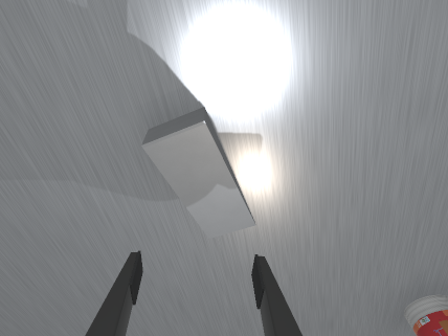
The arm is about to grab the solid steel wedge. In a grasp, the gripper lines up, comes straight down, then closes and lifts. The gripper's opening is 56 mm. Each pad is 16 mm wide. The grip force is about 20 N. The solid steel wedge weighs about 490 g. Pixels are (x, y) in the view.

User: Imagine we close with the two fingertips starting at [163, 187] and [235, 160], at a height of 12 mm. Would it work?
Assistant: Yes
